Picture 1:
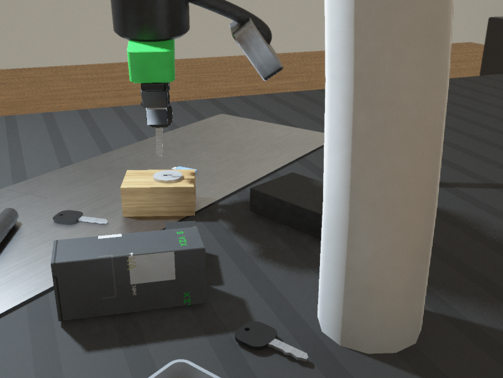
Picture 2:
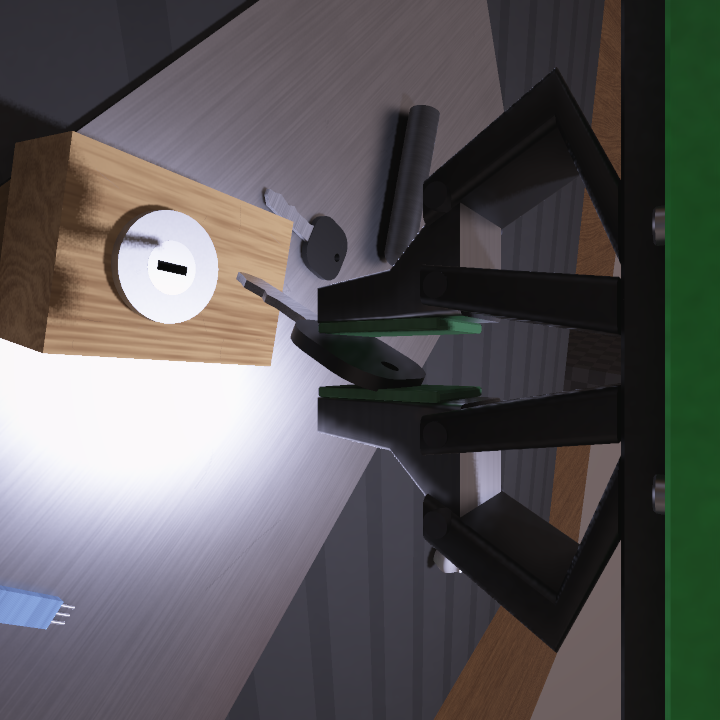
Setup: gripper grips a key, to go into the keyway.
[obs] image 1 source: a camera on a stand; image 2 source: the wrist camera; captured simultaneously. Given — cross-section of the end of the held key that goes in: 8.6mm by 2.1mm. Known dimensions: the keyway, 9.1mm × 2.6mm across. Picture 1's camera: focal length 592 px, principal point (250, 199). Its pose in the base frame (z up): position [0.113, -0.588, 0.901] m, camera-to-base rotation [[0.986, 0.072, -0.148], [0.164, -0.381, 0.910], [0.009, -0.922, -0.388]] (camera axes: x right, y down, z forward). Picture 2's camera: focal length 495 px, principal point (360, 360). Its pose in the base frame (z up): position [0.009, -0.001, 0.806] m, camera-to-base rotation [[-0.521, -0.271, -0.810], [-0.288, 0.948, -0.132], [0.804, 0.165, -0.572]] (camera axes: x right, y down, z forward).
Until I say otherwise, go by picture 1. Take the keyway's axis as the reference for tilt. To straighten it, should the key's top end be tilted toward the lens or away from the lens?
Toward the lens, 19 degrees.
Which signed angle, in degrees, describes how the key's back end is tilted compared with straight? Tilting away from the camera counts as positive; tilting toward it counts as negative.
+19°
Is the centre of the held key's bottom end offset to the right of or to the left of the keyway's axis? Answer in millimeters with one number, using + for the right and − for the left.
-6
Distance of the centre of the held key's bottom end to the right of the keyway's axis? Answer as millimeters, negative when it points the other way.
-6
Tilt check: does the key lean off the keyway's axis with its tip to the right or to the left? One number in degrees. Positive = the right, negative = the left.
-1
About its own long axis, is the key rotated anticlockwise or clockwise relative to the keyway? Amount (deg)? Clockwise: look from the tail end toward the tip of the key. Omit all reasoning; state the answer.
anticlockwise, 3°
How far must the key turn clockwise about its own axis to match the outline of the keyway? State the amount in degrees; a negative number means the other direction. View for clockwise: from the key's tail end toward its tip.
3
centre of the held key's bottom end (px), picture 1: (160, 156)
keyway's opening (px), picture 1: (167, 175)
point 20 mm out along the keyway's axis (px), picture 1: (166, 157)
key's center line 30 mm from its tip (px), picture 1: (159, 127)
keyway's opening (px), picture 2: (172, 268)
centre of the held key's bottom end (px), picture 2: (241, 276)
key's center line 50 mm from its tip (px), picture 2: (382, 369)
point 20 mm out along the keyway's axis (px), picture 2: (219, 272)
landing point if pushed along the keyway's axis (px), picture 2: (193, 271)
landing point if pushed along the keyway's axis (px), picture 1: (161, 175)
